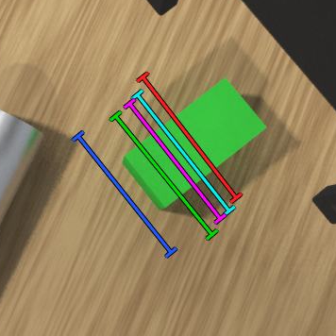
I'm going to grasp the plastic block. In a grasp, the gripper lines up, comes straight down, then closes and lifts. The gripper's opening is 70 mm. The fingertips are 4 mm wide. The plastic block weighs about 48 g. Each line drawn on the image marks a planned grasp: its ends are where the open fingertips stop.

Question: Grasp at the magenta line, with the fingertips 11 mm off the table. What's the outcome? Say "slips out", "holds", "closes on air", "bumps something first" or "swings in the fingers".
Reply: holds
